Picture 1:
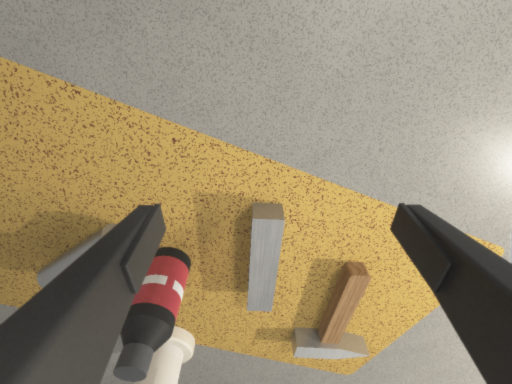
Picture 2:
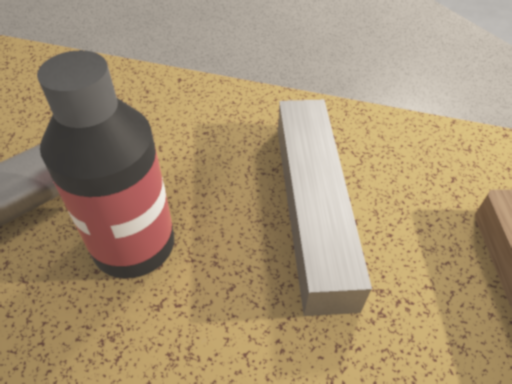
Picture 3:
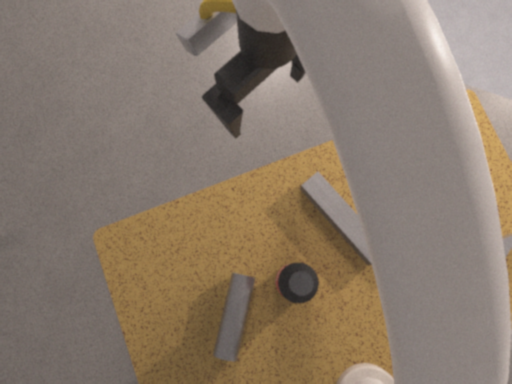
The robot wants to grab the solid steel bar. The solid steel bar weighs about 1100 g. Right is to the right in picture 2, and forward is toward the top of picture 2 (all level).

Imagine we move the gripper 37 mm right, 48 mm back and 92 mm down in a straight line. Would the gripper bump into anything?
No
